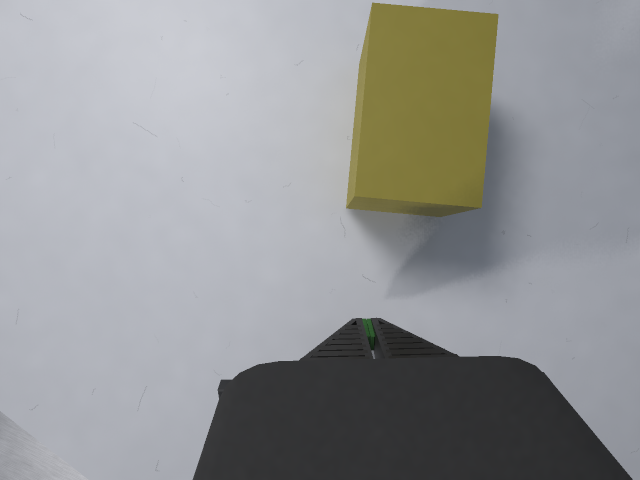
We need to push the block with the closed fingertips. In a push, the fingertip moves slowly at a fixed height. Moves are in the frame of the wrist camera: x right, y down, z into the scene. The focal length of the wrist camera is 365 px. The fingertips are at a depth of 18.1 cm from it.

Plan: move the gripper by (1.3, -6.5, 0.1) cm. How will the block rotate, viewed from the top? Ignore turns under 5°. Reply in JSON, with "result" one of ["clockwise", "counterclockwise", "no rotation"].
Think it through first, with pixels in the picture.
The push goes from (366, 325) to (392, 193).
In the picture, it goes mostly up.
The center of mass is at (411, 125). Projected to the push's height, it's at (405, 133).
The push's line passes through the center of mass.
Pushing up, through the center of mass, slides it with almost no turn.
Answer: {"result": "no rotation"}

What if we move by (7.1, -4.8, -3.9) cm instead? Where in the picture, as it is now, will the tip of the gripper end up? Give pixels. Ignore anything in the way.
(560, 225)

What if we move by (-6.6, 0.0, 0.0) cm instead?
(232, 325)

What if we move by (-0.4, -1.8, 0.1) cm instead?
(357, 289)
